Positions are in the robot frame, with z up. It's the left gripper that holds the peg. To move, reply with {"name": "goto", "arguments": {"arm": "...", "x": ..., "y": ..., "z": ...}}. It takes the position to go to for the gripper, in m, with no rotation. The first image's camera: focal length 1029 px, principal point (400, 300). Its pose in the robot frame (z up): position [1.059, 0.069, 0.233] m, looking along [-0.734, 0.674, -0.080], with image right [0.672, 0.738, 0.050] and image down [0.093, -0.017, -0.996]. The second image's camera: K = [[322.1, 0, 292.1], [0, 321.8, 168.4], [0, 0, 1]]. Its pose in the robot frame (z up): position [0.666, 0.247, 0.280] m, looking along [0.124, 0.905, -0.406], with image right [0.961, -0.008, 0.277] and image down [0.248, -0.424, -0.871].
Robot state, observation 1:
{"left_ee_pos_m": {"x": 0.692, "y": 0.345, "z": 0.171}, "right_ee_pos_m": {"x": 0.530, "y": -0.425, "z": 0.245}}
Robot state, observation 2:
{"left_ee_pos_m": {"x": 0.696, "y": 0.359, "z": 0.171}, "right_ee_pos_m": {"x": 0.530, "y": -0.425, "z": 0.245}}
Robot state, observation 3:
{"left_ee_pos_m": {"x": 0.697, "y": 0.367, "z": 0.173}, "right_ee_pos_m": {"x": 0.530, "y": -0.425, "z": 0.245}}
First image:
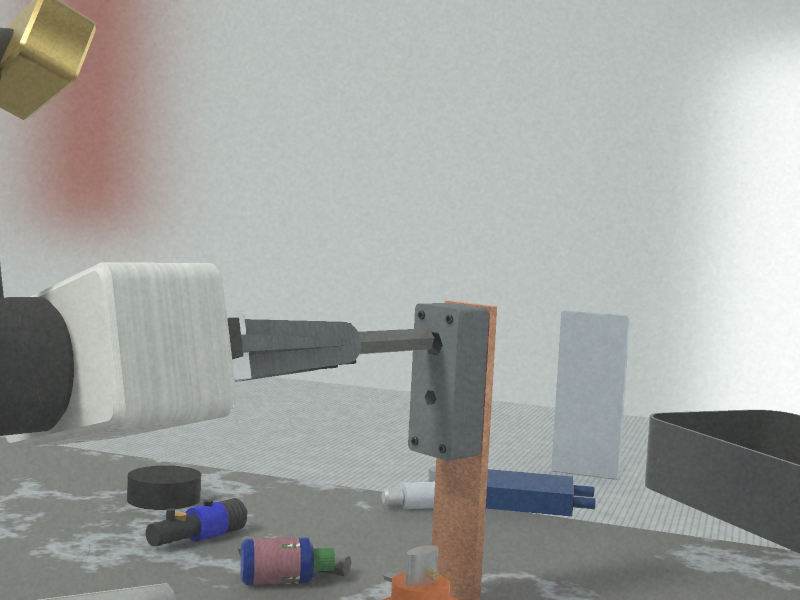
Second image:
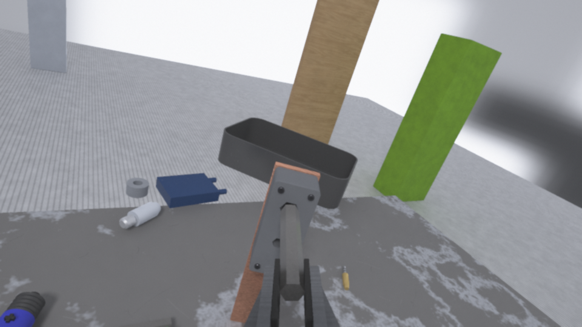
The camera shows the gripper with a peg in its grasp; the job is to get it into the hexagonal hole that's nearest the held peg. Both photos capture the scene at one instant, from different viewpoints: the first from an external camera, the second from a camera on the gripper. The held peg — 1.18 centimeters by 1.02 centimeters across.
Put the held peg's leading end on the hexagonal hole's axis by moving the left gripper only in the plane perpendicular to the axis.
{"name": "goto", "arguments": {"arm": "left", "x": 0.697, "y": 0.367, "z": 0.170}}
